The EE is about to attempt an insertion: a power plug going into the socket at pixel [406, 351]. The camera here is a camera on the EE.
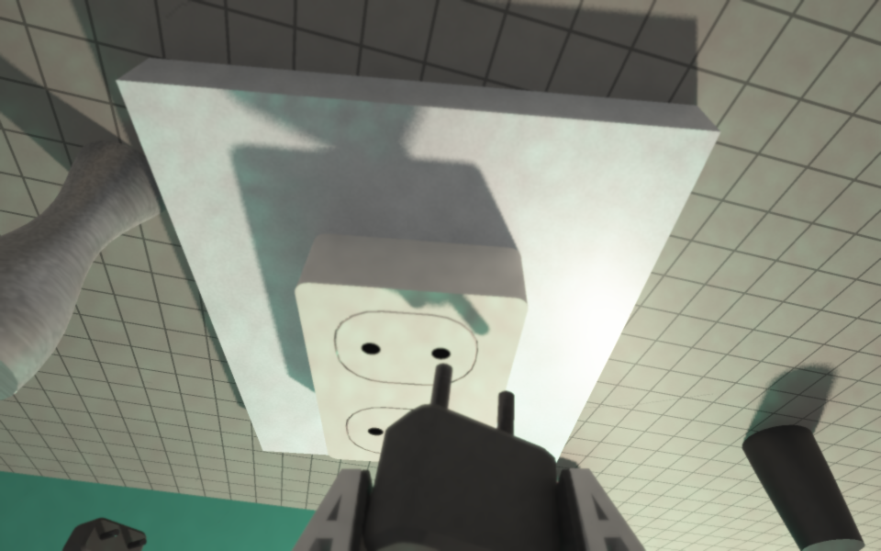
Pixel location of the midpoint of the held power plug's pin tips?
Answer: (476, 380)
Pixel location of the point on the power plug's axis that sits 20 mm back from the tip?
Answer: (470, 458)
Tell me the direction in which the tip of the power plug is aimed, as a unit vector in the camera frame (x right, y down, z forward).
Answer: [0.11, -0.72, 0.68]
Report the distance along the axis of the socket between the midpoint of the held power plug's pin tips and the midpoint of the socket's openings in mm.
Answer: 10 mm
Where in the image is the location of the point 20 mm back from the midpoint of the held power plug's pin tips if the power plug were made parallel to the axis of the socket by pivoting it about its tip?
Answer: (477, 456)
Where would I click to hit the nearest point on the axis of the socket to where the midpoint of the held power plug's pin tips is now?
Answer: (402, 381)
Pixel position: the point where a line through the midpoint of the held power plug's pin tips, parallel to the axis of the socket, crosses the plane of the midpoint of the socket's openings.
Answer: (475, 350)
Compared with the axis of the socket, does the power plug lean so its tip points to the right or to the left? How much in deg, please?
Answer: right, 4.7°
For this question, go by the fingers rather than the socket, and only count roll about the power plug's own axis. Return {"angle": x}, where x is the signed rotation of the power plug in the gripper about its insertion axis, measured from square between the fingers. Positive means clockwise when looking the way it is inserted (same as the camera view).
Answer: {"angle": 31.4}
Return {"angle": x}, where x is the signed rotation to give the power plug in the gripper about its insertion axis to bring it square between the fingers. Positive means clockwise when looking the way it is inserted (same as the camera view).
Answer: {"angle": -31.4}
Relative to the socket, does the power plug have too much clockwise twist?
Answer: Yes.
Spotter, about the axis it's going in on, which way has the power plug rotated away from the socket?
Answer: Clockwise
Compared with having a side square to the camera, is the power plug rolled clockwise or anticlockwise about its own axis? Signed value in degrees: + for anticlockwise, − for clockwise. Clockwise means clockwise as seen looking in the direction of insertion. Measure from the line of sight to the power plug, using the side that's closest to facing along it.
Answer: -31.9
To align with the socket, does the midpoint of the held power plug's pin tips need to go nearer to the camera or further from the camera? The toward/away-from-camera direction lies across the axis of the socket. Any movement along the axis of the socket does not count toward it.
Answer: further
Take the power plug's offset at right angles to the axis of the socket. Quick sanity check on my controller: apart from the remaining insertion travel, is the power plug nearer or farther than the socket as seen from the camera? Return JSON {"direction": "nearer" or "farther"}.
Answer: {"direction": "nearer"}
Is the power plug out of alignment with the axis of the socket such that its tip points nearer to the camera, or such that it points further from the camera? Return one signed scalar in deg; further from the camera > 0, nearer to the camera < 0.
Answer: -4.4
